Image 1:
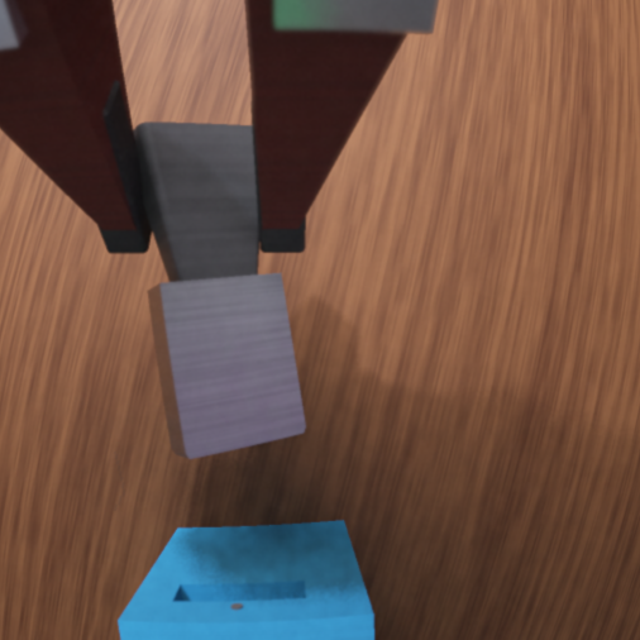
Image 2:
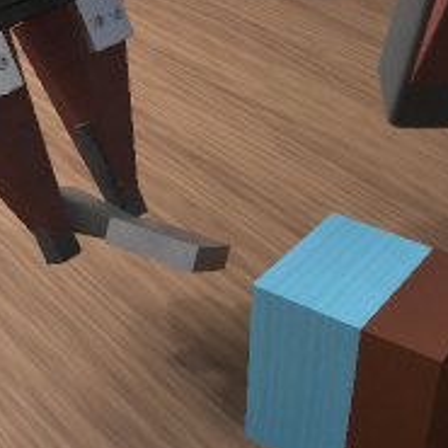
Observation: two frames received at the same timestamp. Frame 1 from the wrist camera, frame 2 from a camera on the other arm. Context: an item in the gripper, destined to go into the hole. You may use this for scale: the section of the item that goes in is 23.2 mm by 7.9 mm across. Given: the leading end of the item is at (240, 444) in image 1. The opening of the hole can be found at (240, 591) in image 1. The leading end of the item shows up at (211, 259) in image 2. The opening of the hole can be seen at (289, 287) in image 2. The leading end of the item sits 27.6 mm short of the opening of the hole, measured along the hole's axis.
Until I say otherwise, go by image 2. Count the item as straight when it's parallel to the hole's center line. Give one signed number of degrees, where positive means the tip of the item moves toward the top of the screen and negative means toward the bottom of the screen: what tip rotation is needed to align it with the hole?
-3
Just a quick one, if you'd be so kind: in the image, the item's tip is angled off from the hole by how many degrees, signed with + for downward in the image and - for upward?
-3°
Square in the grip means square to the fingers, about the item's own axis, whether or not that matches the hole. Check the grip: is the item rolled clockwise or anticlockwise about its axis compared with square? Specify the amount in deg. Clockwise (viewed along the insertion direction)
30 degrees anticlockwise
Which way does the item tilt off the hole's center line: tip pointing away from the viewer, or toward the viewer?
Away
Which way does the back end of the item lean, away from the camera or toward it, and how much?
Toward the camera, 4 degrees.
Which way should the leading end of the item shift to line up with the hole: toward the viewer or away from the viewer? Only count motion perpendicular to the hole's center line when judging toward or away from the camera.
Toward
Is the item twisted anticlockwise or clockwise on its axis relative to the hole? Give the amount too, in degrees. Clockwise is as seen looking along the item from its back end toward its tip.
30 degrees anticlockwise
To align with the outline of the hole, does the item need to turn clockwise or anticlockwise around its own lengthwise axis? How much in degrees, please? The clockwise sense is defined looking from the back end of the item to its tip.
30 degrees clockwise
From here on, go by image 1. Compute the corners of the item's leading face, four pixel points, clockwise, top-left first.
(175, 454), (283, 431), (303, 433), (189, 459)
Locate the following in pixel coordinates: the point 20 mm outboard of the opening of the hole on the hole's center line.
(231, 489)
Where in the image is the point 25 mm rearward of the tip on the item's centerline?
(218, 306)
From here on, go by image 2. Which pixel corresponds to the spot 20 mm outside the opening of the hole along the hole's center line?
(229, 263)
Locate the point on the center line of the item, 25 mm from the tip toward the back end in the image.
(139, 234)
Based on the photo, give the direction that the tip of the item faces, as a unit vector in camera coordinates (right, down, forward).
[0.83, 0.26, -0.49]
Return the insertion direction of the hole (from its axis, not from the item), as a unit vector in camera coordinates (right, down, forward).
[0.78, 0.29, -0.56]
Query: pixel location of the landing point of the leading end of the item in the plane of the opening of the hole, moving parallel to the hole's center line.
(292, 292)
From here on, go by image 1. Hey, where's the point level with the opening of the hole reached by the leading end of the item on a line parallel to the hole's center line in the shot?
(252, 585)
